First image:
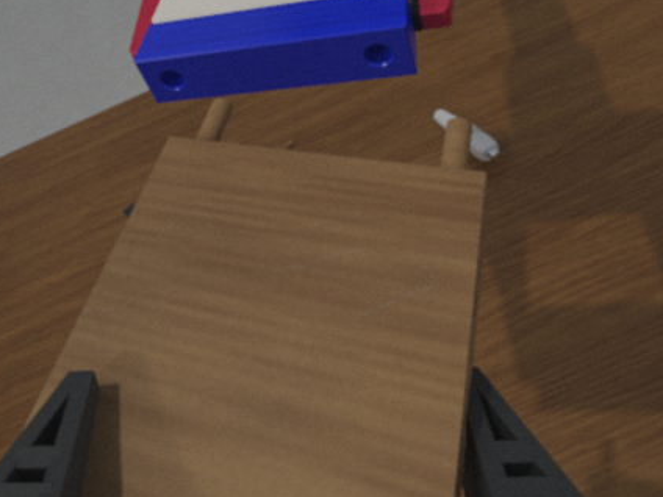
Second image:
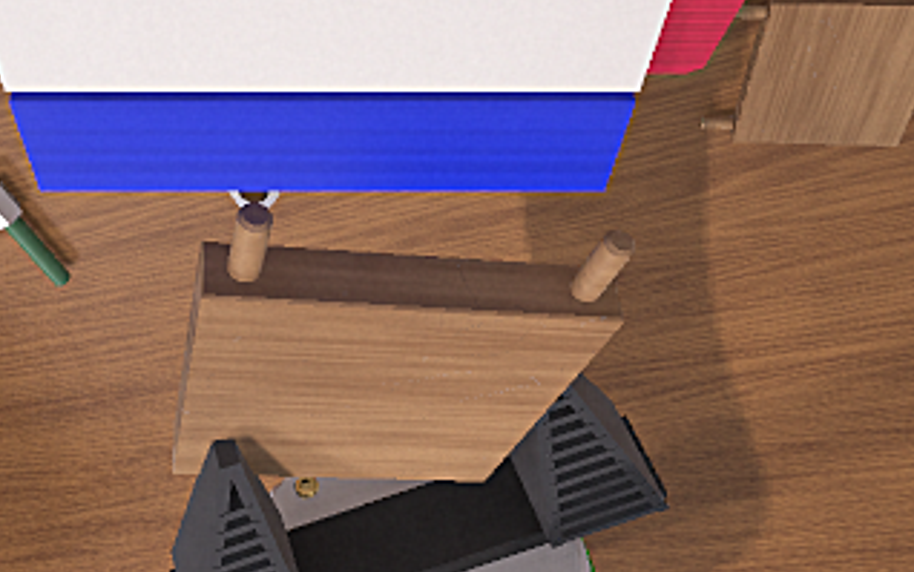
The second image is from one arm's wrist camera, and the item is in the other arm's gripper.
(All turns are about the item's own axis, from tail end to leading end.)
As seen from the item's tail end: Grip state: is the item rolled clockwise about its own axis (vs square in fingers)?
no
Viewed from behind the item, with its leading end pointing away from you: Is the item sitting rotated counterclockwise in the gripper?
yes
